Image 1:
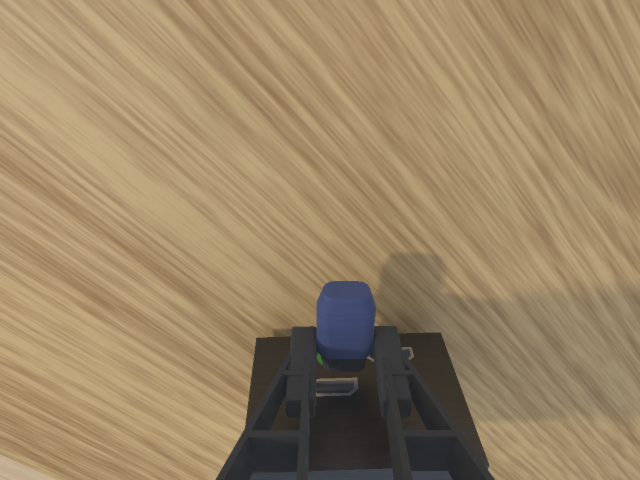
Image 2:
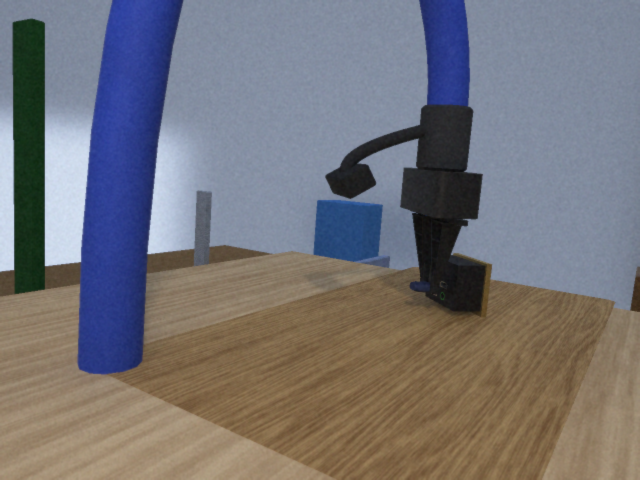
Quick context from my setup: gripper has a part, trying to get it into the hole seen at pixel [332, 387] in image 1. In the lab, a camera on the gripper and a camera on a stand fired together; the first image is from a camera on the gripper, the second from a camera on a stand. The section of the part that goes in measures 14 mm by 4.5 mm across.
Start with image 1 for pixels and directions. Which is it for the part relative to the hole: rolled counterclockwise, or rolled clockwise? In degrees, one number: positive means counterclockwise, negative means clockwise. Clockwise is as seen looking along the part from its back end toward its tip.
-2.2
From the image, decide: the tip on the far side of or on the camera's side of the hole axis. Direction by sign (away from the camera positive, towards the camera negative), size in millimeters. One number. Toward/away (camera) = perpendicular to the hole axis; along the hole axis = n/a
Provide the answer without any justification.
4
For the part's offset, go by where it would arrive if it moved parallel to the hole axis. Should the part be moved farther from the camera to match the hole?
No
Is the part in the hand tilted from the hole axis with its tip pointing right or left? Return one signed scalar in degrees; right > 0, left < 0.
-0.4
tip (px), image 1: [343, 366]
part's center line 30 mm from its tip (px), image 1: [346, 297]
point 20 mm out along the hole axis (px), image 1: [333, 342]
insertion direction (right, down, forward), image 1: [0.01, 0.85, 0.53]
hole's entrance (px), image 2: [443, 284]
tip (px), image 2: [438, 287]
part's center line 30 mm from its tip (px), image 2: [414, 286]
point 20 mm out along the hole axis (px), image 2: [427, 284]
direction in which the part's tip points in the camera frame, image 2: [0.96, 0.07, 0.27]
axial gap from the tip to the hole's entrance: 5 mm
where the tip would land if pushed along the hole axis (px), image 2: [441, 287]
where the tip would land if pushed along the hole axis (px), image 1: [343, 376]
